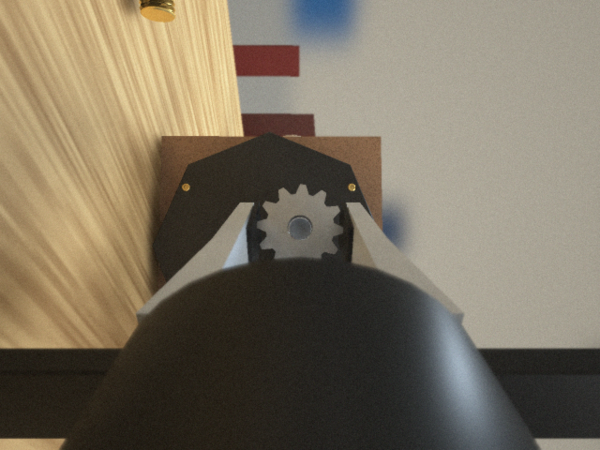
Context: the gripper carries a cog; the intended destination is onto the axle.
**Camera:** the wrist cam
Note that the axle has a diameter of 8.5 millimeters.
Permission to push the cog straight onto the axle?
Yes. It's lined up and straight, so guide it straight on.
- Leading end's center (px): (299, 229)
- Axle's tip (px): (300, 228)
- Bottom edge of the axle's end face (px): (300, 239)
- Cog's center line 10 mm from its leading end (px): (300, 227)
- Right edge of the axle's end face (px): (311, 228)
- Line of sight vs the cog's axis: 3.0°
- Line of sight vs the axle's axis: 2.9°
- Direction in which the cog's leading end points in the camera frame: [-0.01, 0.06, 1.00]

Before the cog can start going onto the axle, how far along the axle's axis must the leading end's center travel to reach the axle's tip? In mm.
Can't tell exactly from nearly end-on: roughly 0 to 12 mm. A look from the side would settle it.
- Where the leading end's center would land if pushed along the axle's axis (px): (299, 229)
